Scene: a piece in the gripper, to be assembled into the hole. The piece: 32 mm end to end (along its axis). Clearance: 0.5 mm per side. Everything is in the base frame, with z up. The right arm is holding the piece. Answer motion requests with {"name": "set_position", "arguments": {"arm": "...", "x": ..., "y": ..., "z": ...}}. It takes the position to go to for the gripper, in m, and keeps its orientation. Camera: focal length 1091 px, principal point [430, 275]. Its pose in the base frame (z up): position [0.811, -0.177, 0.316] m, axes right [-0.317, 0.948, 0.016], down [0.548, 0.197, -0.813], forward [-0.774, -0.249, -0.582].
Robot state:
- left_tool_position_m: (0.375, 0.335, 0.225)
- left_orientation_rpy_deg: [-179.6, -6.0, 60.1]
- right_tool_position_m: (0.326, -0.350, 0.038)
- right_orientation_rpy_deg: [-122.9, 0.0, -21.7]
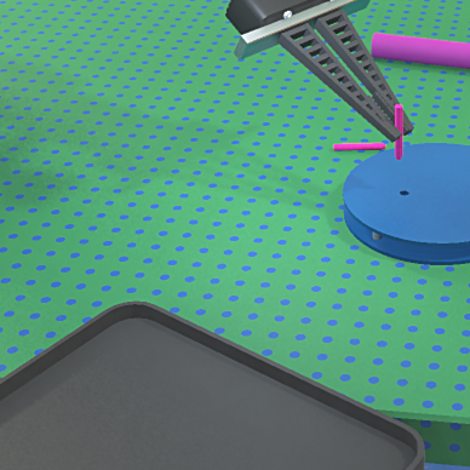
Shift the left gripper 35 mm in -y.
{"name": "set_position", "arguments": {"arm": "left", "x": 0.375, "y": 0.300, "z": 0.225}}
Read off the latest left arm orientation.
[-179.6, -6.0, 60.1]
